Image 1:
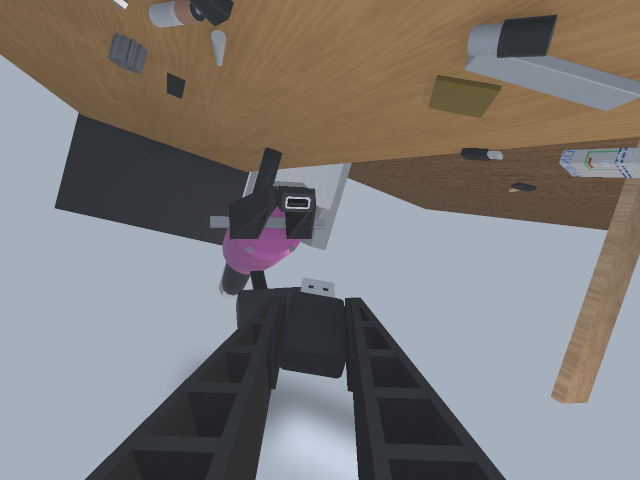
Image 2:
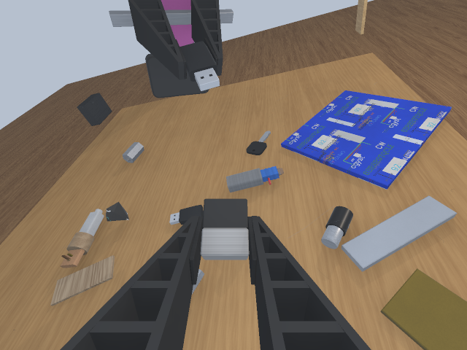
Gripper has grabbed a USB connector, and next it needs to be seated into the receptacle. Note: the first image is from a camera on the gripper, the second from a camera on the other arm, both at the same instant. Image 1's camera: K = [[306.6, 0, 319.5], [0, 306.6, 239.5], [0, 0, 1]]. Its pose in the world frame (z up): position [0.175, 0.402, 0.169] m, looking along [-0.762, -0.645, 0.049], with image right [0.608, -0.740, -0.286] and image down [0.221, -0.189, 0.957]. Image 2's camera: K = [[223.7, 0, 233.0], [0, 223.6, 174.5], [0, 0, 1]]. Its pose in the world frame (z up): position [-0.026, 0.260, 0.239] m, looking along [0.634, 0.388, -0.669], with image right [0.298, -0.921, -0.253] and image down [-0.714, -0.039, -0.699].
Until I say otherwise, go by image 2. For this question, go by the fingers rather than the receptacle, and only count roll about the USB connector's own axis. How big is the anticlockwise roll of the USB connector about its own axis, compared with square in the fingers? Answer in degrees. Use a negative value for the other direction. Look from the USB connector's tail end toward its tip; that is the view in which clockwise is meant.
-11
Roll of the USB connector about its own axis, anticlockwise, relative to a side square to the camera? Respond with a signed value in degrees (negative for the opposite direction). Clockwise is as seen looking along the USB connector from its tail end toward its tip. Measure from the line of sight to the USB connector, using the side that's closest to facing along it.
14
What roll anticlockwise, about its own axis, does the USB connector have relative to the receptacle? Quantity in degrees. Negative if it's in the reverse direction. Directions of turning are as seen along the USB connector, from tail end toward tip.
-2
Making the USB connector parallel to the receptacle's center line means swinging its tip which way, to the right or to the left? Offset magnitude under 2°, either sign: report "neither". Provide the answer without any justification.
Left
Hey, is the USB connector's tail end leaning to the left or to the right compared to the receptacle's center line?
Left
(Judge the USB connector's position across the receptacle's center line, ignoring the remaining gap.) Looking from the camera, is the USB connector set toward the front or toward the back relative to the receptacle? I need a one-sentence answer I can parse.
It is set toward the front.
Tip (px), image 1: [317, 284]
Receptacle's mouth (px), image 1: [297, 202]
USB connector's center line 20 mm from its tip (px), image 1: [315, 318]
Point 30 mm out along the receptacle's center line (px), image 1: [313, 223]
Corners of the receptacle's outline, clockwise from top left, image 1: [287, 198], [308, 199], [307, 207], [286, 206]
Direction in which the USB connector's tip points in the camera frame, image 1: [0.03, -0.40, 0.91]
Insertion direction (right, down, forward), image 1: [-0.32, -0.43, 0.84]
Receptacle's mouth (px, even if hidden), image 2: [226, 203]
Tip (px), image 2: [210, 85]
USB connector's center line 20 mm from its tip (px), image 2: [200, 65]
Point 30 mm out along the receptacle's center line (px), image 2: [226, 150]
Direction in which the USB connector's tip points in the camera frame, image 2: [0.35, 0.81, -0.46]
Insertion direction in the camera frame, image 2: [0.00, 0.87, -0.49]
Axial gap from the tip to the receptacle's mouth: 70 mm
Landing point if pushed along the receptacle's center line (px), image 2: [201, 196]
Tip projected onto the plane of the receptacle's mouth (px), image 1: [278, 216]
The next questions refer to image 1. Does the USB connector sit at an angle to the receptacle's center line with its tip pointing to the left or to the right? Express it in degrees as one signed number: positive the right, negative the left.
20
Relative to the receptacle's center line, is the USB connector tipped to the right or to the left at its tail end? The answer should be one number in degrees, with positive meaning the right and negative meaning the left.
-20
